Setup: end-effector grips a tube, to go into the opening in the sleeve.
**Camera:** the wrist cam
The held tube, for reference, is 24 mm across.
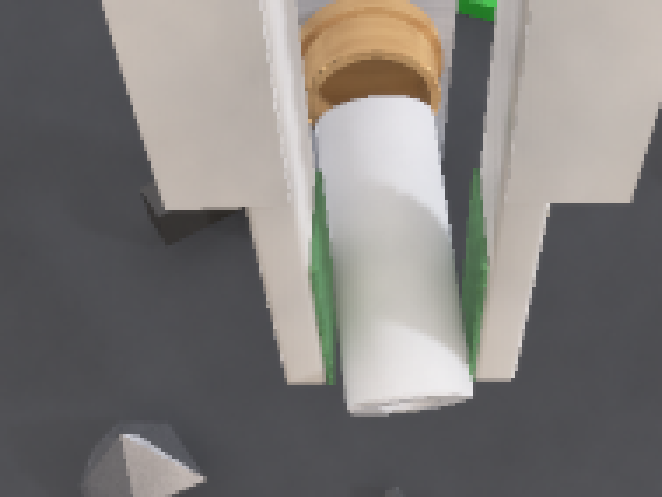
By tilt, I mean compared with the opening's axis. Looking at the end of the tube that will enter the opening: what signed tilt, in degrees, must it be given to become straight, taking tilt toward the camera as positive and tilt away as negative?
-21°
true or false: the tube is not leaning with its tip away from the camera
true
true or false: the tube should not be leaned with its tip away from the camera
false
